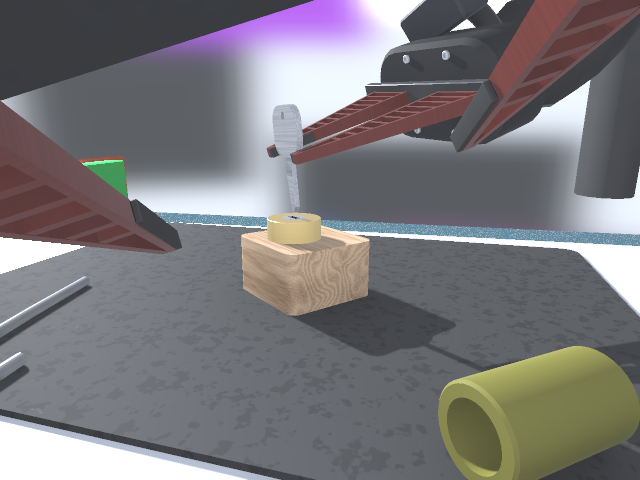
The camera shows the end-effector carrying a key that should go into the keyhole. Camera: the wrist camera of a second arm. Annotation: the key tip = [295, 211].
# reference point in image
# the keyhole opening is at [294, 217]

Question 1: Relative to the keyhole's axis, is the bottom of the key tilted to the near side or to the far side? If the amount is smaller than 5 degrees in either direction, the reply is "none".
none

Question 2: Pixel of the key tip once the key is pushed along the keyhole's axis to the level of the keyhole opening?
[295, 217]

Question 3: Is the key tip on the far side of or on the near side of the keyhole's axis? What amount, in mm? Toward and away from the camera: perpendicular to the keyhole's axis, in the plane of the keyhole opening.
Can't tell exactly from this view: somewhere between 10 mm to the near side and 2 mm to the far side. A closer look or another angle would help.

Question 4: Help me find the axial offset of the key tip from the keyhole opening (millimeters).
4 mm

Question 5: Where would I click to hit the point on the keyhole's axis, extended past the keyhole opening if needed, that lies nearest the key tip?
[294, 211]

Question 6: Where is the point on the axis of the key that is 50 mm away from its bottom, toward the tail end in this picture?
[285, 117]

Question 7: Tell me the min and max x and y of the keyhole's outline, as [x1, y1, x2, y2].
[287, 216, 300, 218]

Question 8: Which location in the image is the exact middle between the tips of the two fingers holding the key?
[280, 156]

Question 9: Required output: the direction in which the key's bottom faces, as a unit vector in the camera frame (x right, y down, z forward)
[0.08, 0.96, 0.28]

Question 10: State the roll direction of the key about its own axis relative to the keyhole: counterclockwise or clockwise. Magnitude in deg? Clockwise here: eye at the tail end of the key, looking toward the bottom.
Can't tell exactly from this view: somewhere between 13.0 degrees clockwise and 23.0 degrees counterclockwise. A closer look or another angle would help.
